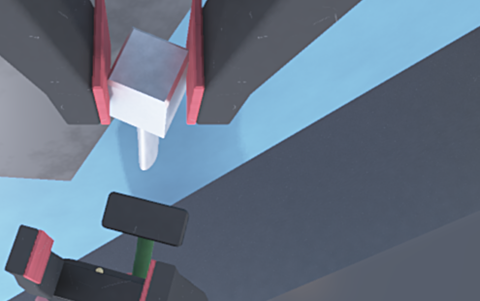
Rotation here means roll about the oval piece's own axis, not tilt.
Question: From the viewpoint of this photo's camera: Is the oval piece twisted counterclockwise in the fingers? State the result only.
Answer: No

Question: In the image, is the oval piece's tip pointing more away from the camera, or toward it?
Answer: Away
